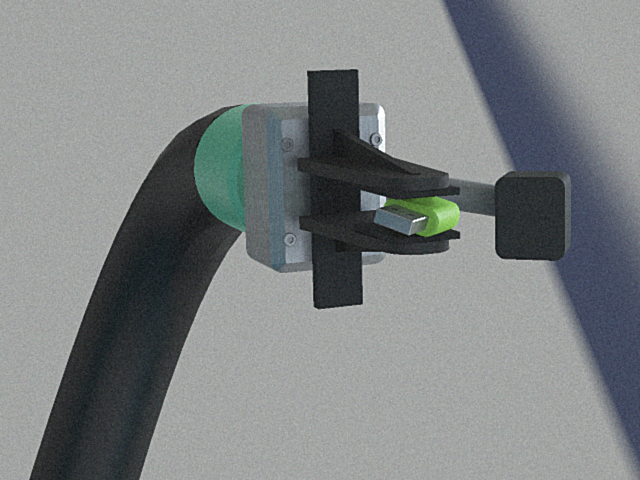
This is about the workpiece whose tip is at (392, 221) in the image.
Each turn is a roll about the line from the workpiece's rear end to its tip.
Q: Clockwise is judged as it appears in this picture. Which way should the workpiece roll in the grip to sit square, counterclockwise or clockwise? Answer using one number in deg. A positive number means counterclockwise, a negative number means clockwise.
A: 16.1
